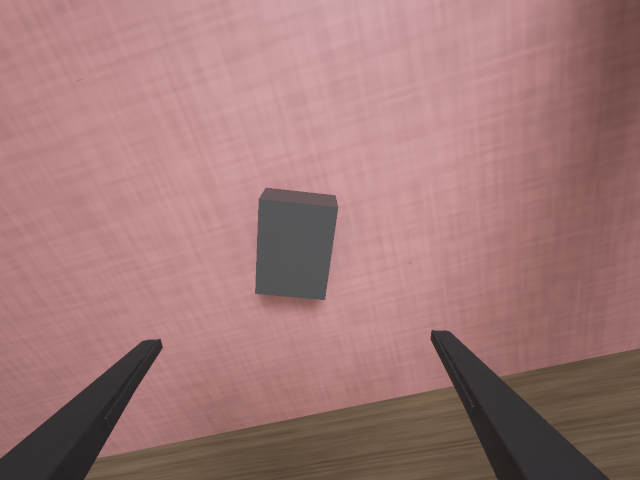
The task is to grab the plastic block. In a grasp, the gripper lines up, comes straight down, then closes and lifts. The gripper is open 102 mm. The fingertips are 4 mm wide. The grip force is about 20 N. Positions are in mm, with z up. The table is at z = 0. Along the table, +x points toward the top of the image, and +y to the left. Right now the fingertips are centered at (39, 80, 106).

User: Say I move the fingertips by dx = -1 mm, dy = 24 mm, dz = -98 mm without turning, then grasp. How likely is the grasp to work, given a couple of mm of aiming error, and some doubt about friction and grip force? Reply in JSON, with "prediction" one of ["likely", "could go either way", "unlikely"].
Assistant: {"prediction": "likely"}
